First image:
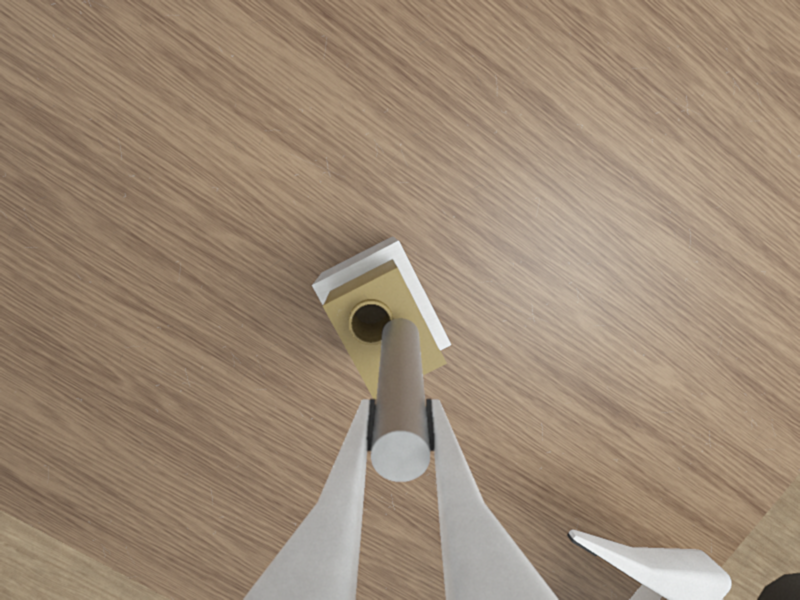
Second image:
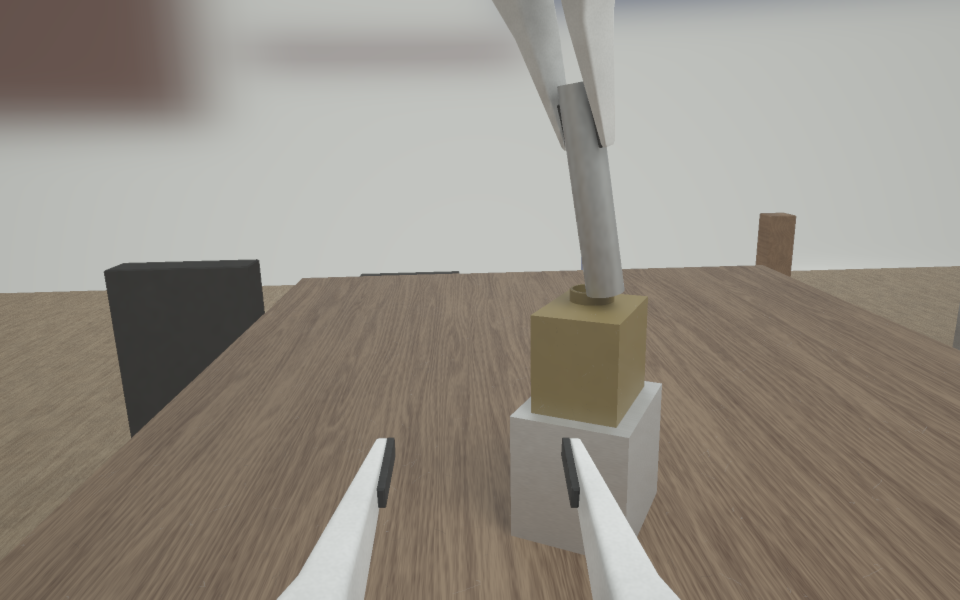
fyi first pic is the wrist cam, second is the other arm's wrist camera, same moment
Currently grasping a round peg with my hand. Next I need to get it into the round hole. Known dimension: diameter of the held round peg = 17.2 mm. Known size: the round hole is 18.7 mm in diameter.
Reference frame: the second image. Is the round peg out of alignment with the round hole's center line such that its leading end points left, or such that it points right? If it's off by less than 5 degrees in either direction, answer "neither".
Right
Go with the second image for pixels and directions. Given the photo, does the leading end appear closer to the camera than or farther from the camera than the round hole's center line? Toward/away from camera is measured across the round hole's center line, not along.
Closer
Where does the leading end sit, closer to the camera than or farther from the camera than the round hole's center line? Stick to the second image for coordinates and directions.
Closer
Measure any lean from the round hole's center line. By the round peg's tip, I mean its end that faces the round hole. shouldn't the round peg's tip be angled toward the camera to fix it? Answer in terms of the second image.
yes
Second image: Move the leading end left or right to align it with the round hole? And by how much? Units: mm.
Left, 6.2 mm
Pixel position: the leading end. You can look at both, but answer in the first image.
(400, 335)
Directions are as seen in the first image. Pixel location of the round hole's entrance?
(371, 323)
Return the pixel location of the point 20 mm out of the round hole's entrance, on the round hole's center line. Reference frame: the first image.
(371, 333)
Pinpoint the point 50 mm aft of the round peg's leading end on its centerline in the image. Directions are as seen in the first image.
(400, 386)
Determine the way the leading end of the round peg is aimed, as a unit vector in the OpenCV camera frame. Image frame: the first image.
[0.00, -0.31, 0.95]
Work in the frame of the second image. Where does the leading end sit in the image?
(605, 292)
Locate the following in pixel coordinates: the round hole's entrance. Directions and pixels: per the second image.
(592, 288)
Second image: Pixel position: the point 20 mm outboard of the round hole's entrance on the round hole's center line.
(592, 247)
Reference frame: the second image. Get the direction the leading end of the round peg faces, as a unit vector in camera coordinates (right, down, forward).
[0.18, 0.94, 0.28]
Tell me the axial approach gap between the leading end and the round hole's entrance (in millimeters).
1.5 mm
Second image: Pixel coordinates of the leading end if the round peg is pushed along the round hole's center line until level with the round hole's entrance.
(605, 295)
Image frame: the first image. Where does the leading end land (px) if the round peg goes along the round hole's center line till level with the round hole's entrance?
(400, 334)
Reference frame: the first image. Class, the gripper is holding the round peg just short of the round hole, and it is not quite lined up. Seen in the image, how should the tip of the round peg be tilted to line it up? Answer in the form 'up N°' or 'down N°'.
down 8°
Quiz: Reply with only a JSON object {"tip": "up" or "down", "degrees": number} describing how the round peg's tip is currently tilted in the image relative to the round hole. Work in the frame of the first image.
{"tip": "up", "degrees": 8}
